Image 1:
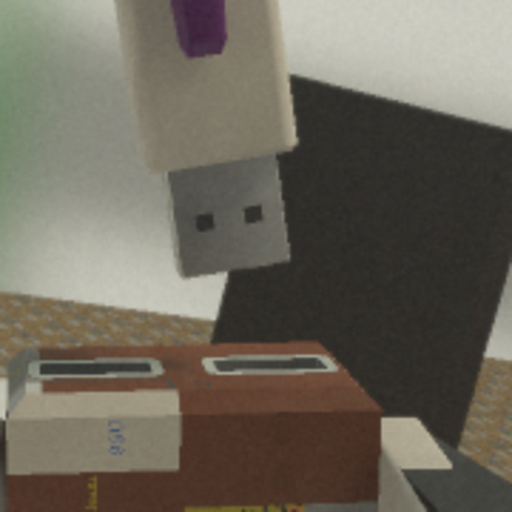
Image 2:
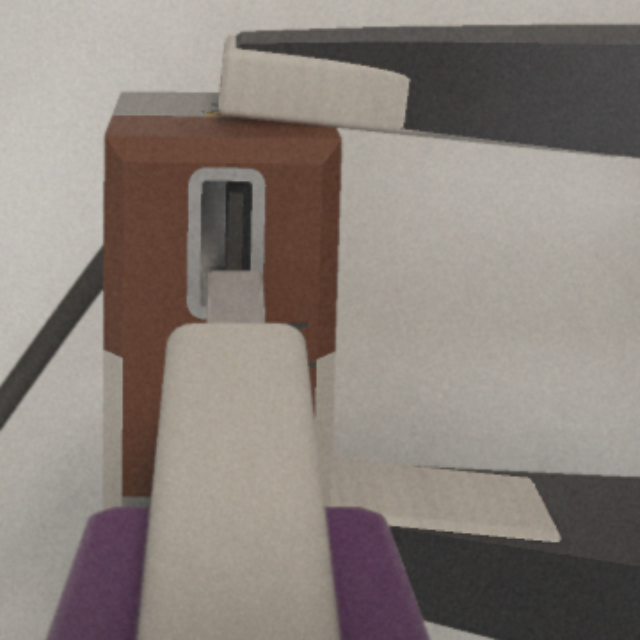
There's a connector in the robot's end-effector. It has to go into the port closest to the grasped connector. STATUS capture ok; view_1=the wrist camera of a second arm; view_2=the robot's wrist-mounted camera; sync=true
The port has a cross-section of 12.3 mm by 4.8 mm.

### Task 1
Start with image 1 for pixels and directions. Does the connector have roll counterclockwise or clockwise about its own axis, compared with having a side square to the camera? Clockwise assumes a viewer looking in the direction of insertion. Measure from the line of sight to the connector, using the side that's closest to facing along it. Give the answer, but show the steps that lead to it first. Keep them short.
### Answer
Across its tip, its midline runs from (178, 276) to (286, 257)
Square to the camera, that would run from (178, 274) to (287, 259)
So it's rolled about 9° counterclockwise
Answer: counterclockwise
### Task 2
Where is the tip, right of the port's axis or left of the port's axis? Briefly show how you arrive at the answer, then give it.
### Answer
Tip at (232, 267), port at (269, 364)
Gap along the axis ≈ 11.2 mm
Pushed straight in, it lands at (231, 367)
Its miss has a component of 37.6 px left
Scale that way ≈ 9.06 px/mm
Offset = 37.6 / 9.06 = 4.2 mm
Answer: left
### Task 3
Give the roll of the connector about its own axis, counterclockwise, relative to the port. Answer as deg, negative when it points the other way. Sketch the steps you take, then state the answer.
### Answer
Across its tip, its midline runs from (178, 276) to (286, 257)
Matched to the port, that would run from (178, 276) to (286, 258)
So it's rolled about 1° counterclockwise
Answer: 1
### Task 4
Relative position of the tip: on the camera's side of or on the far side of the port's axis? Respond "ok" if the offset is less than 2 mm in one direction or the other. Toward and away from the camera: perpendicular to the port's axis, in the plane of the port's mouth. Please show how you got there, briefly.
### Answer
Image 1: tip at (232, 267), port at (269, 364)
Image 2: tip at (235, 333), port at (225, 244)
Let g be the gap along the axis, d the offset away from image 1's camera, and s the offset to the right in image 1
s ≈ -4.2 mm
In image 1 it looks 10.4 mm out along the axis: 0.96 g + 0.26 d = 10.4
In image 2 it looks 0.3 mm across the axis (right is positive): -0.97 d + 0.26 s = 0.3
Solving: g = 11.2 mm, d = -1.4 mm
Answer: ok
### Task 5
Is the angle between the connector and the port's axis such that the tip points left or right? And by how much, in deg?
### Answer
9° right
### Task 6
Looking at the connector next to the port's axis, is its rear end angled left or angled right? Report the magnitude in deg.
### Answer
9° left
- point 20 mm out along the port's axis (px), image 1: (272, 185)
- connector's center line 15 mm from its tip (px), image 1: (213, 130)
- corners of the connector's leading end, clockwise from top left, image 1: (176, 272), (281, 254), (291, 261), (181, 280)
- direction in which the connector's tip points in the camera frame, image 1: [0.15, 0.98, 0.15]
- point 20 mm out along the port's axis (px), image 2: (231, 322)
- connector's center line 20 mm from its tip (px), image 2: (236, 484)
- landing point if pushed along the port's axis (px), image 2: (232, 288)
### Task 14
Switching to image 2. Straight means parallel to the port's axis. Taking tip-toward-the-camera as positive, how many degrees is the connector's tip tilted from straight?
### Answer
9 degrees
